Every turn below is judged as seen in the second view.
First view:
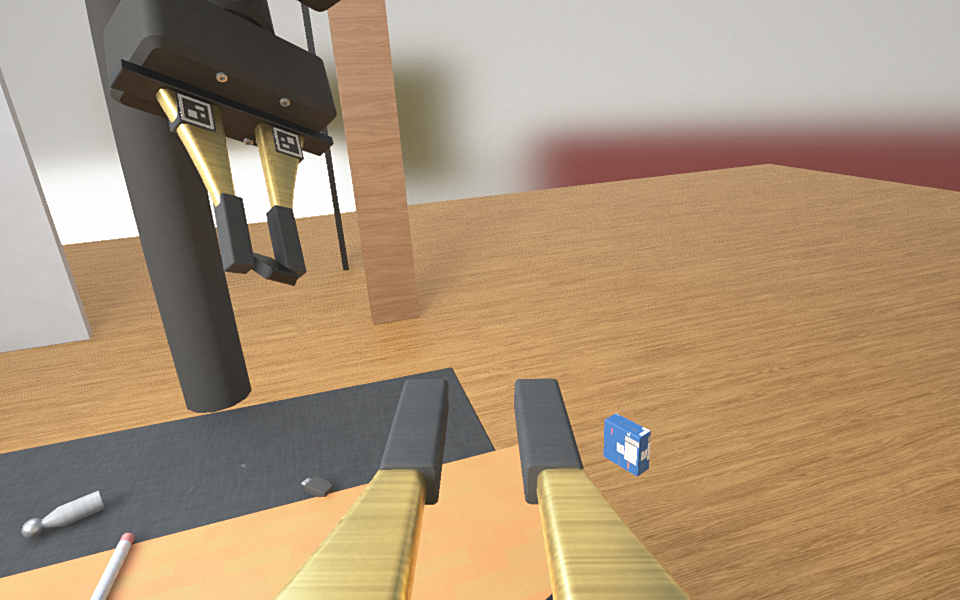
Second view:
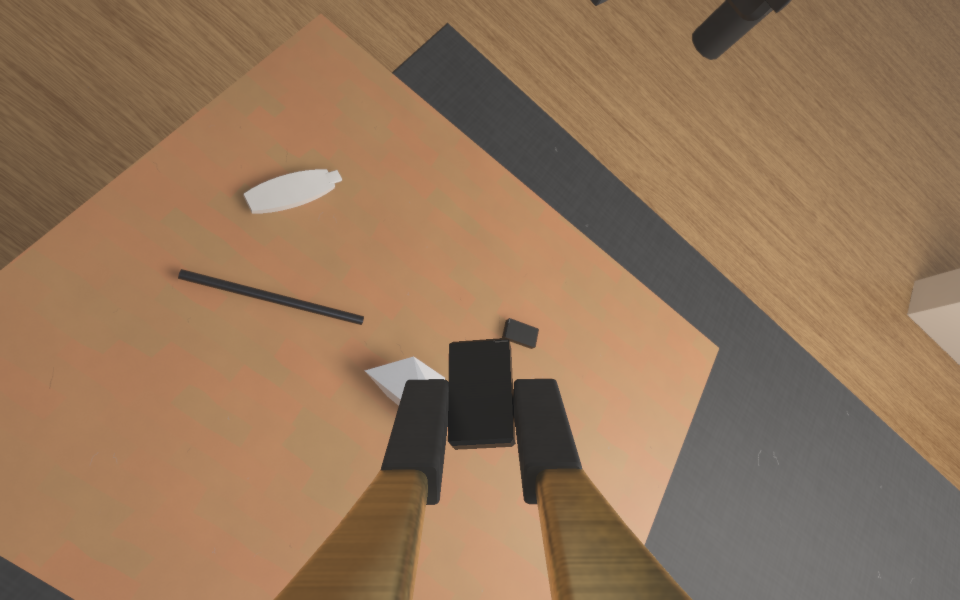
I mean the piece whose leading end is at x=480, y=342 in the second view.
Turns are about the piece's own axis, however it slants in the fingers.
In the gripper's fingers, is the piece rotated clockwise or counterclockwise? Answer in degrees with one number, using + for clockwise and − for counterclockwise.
-7.8
